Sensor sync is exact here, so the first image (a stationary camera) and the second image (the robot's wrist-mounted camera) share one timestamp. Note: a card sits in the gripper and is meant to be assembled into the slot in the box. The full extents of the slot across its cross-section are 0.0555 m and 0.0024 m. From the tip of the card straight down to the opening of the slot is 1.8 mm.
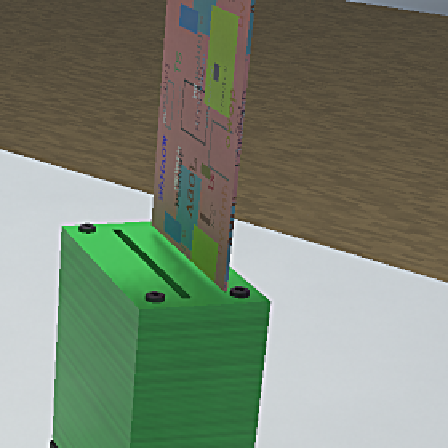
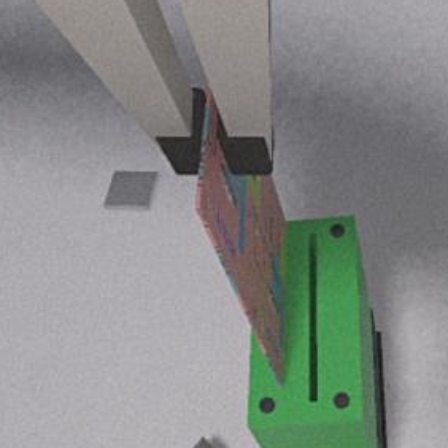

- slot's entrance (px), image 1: (149, 261)
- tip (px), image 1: (186, 256)
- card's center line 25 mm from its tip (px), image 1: (195, 155)
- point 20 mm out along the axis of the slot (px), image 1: (154, 181)
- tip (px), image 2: (283, 301)
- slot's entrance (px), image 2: (313, 312)
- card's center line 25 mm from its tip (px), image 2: (267, 256)
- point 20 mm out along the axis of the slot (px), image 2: (302, 277)
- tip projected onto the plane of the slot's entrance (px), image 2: (284, 304)
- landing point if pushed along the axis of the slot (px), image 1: (186, 263)
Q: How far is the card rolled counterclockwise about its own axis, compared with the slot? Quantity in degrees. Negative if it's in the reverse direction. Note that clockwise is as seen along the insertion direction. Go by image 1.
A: -1
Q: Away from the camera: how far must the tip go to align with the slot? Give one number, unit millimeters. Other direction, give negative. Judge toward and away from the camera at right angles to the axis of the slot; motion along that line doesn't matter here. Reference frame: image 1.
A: 0.1
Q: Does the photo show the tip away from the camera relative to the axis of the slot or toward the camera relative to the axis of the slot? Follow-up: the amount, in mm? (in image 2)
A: away, 5.5 mm
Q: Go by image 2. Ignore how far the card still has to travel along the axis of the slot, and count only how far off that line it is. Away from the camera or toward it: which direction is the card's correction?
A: Toward the camera.
